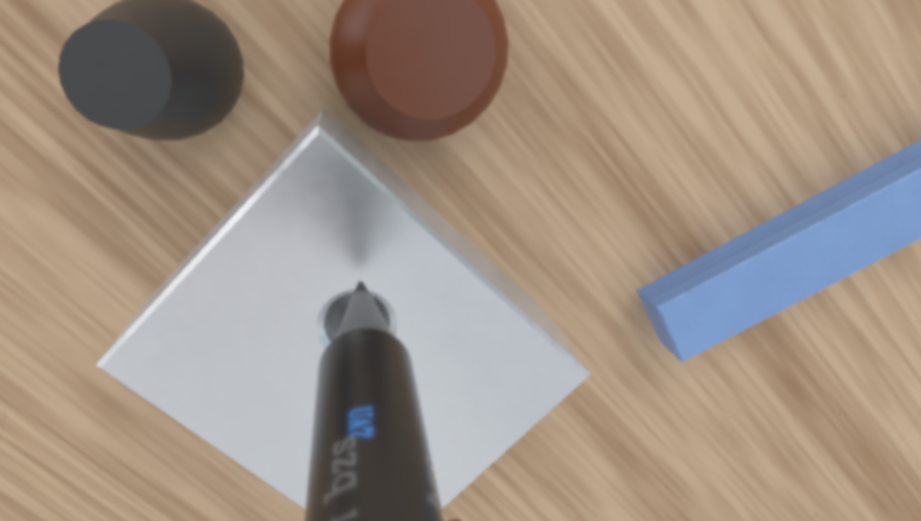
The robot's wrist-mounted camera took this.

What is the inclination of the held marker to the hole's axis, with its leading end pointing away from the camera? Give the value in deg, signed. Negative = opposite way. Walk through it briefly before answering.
If it were straight, the held marker would be seen about 24° from end-on
It's seen about 24° from end-on
Its back end leans 24 - 24 = 0°
So: 0
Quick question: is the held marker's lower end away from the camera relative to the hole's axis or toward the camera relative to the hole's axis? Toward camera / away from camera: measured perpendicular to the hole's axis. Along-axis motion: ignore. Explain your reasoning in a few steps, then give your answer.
Leading end at [360, 284], hole at [357, 326]
Gap along the axis ≈ 6.1 mm
Pushed straight in, it lands at [360, 274]
Its miss has a component of 51.8 px toward the camera
Scale that way ≈ 3.61 px/mm
Offset = 51.8 / 3.61 = 14.3 mm
So: Toward
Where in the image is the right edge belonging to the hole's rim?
[390, 324]
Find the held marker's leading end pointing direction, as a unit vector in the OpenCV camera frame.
[-0.08, -0.26, 0.96]
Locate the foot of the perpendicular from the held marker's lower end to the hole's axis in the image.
[357, 338]
